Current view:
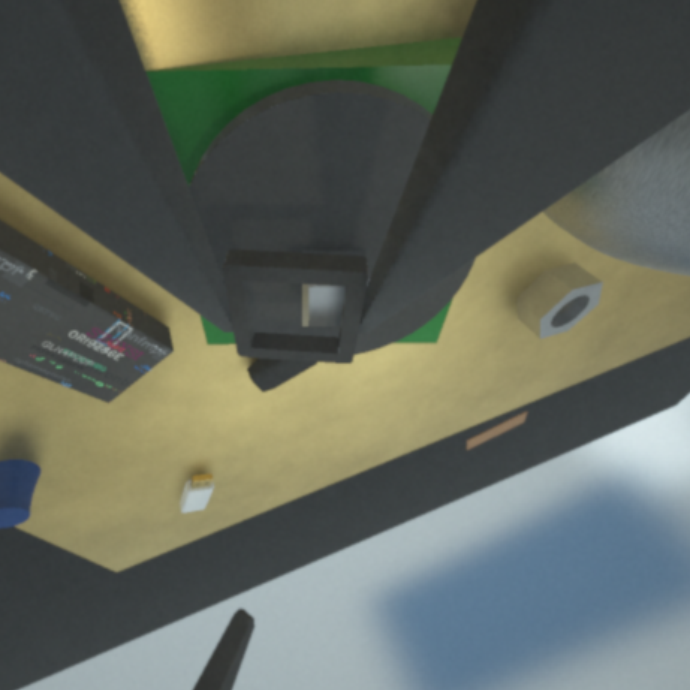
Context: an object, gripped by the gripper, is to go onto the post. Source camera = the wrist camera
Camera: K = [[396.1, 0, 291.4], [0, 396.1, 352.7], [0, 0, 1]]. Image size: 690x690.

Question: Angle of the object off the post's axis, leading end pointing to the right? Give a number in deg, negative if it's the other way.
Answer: 5

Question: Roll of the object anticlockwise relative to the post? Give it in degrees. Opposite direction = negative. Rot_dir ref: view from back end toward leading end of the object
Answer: -1

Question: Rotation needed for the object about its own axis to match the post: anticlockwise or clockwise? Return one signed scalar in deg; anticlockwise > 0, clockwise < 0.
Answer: 1

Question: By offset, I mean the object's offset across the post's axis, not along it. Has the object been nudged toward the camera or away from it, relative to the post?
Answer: Toward it

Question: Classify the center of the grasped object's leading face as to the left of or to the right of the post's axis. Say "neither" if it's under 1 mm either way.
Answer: left

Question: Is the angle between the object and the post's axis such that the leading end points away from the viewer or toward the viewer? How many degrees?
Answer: 3° toward

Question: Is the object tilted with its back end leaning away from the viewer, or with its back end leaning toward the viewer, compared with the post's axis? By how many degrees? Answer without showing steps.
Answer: 3° away
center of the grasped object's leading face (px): (296, 303)
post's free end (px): (334, 307)
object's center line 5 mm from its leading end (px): (295, 315)
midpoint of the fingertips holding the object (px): (295, 326)
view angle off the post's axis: 41°
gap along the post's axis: 3.8 mm
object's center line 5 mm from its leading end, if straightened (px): (296, 314)
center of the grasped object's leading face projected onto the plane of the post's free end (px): (296, 295)
